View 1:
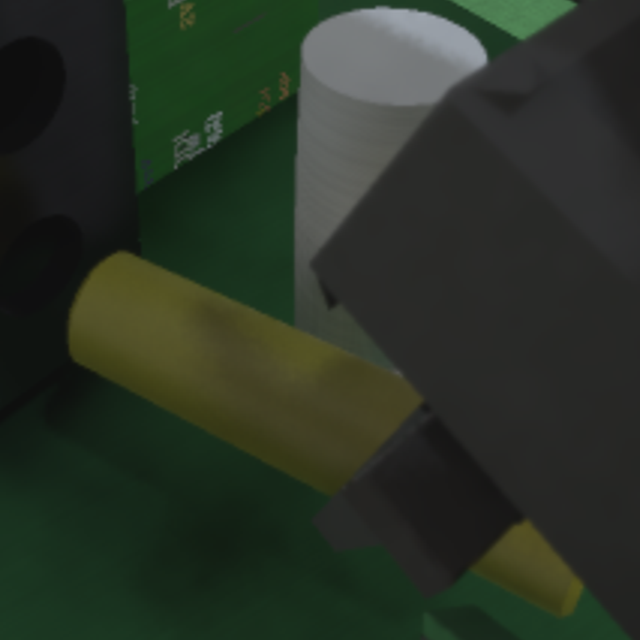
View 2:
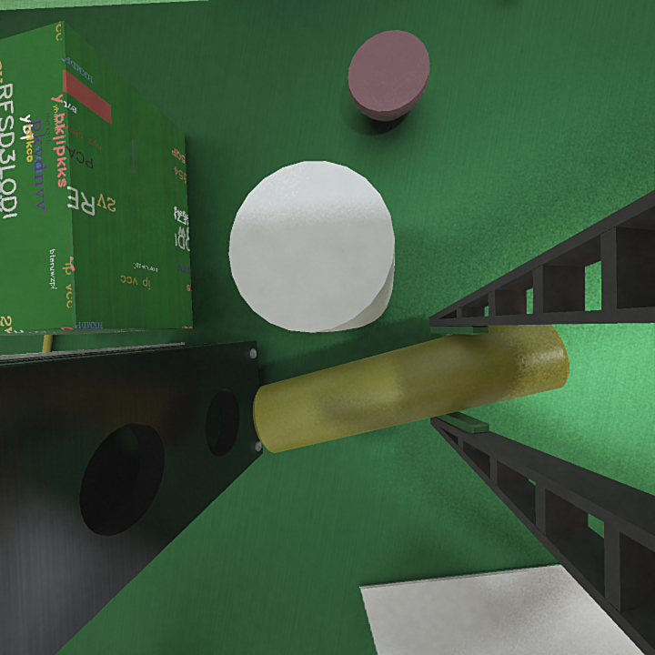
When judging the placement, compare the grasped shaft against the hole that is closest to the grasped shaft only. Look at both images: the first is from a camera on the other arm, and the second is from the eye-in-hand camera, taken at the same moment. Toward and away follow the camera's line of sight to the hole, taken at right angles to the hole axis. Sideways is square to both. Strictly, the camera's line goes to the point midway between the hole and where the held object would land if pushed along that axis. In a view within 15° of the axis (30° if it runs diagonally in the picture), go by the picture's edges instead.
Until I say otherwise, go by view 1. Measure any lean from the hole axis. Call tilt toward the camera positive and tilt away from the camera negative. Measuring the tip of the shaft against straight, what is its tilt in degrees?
+7°

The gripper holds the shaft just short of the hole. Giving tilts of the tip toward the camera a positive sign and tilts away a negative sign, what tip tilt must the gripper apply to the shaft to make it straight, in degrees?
-7°

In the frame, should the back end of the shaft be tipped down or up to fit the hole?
down

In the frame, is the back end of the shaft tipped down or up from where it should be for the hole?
up

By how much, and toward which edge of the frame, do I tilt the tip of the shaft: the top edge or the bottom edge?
10° toward the top edge

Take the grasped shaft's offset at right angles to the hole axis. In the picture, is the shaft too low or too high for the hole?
It's too high in the picture.
